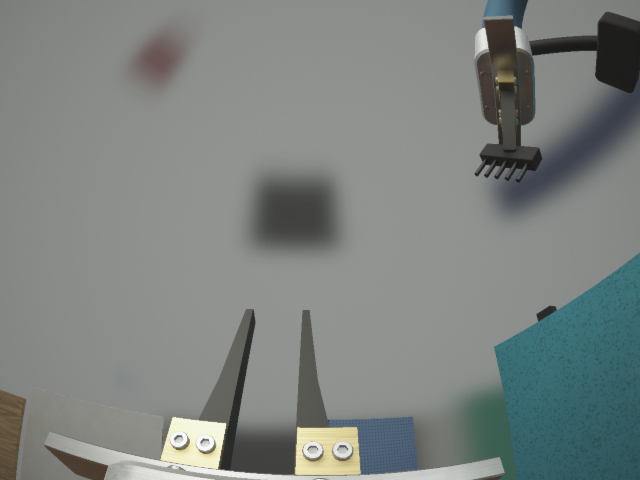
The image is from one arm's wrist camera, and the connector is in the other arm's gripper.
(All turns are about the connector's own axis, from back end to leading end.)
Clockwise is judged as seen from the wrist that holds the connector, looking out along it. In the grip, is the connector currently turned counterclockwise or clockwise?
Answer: clockwise
